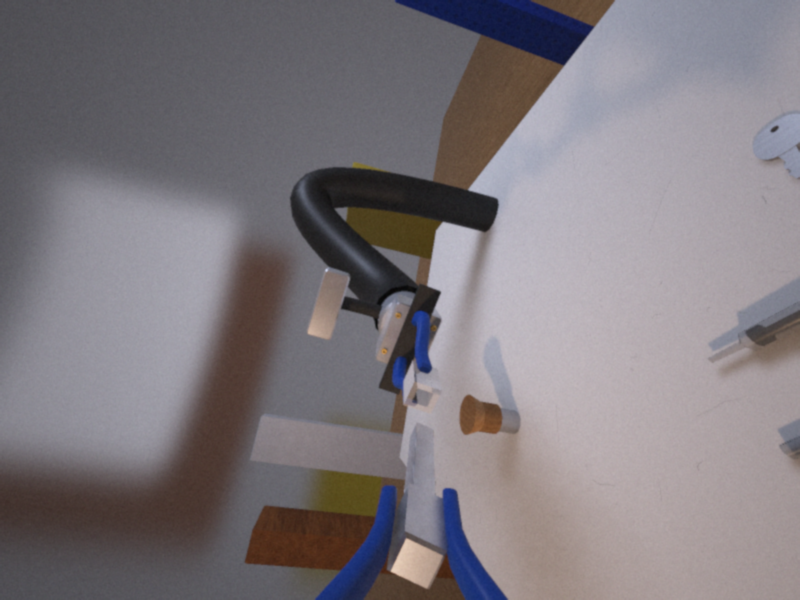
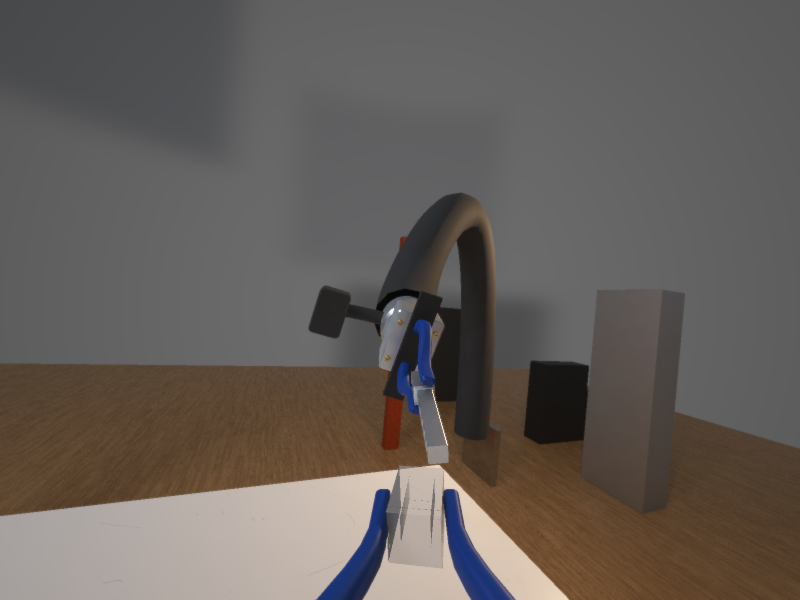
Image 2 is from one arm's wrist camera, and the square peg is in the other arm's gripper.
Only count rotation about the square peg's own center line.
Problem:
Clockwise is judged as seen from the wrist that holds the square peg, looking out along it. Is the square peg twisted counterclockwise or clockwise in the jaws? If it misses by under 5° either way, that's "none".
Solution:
Clockwise
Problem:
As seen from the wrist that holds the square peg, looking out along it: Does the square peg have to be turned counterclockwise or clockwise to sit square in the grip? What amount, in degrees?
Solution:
Counterclockwise, 23.6°
